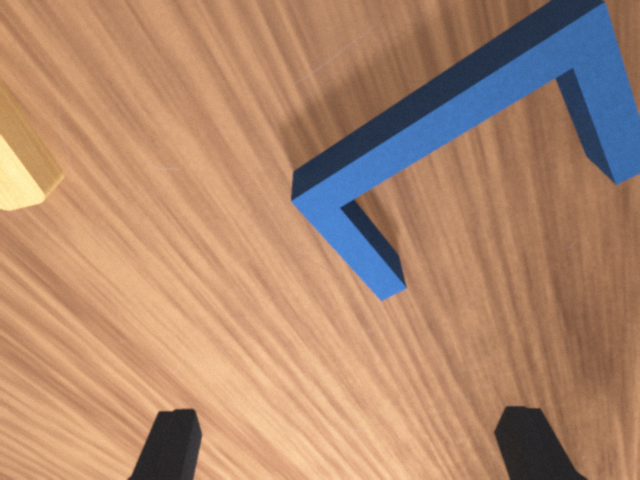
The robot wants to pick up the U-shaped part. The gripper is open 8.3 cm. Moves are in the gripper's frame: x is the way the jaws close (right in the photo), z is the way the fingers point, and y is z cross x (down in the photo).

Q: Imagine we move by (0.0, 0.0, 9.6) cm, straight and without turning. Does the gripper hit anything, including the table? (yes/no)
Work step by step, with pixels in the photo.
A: Path of the gripper's tip: (349, 420) to (335, 221)
Height above the table: 12.2 cm to 2.6 cm
Nothing is in the way.
Answer: no

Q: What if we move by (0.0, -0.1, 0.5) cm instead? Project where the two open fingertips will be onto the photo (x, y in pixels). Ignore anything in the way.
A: (202, 404) and (493, 401)

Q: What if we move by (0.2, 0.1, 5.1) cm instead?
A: (233, 294) and (457, 293)

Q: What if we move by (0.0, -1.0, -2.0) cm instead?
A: (175, 479) and (537, 475)

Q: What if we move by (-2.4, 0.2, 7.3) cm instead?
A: (176, 258) and (379, 257)
